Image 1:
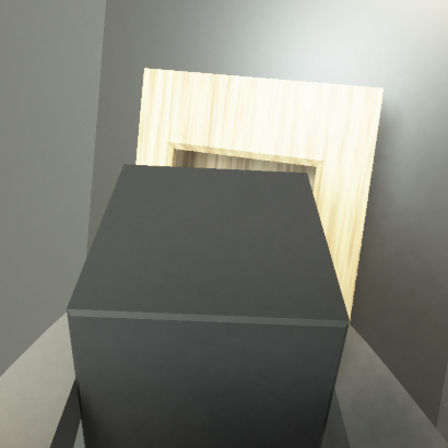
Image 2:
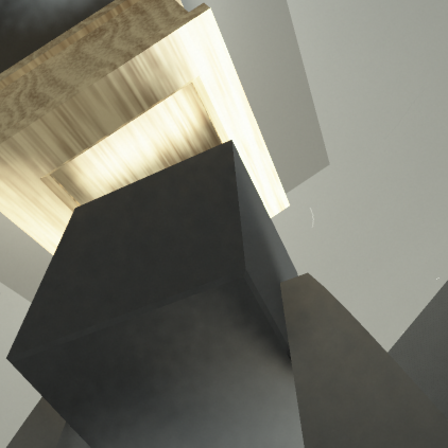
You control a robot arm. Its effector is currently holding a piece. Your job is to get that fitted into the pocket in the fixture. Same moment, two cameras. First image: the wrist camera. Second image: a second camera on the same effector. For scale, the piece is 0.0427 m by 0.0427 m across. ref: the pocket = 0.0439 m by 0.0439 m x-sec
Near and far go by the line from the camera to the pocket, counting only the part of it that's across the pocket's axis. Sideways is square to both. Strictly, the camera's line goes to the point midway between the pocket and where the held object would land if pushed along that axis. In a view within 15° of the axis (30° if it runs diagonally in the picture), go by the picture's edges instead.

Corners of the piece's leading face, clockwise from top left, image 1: [127, 165], [303, 174], [284, 307], [133, 300]
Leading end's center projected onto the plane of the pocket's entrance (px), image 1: [236, 227]
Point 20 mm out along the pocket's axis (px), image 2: [187, 227]

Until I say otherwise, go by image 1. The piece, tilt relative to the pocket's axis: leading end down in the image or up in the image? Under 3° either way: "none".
Up

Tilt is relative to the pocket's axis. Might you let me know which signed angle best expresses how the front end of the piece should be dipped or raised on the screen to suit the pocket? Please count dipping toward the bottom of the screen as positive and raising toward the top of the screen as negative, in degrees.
+29°
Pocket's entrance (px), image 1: [232, 230]
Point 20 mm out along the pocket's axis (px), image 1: [211, 243]

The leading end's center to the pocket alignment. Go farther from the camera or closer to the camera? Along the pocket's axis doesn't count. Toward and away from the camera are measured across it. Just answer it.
Farther

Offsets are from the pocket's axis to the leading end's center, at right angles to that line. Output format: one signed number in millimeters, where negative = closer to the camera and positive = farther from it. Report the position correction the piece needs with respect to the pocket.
1.6

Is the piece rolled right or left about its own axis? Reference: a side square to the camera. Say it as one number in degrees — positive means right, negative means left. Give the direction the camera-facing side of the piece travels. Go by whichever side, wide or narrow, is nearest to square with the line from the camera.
0
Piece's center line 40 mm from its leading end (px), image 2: [183, 359]
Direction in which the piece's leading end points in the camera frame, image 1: [0.00, -0.49, 0.87]
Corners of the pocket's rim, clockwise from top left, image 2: [50, 179], [195, 85], [244, 184], [130, 260]
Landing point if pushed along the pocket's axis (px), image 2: [157, 186]
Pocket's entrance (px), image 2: [159, 182]
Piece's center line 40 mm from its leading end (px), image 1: [206, 366]
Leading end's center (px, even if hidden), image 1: [212, 242]
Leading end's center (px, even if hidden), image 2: [190, 239]

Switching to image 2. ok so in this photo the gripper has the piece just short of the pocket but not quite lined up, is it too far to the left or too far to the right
too far to the left
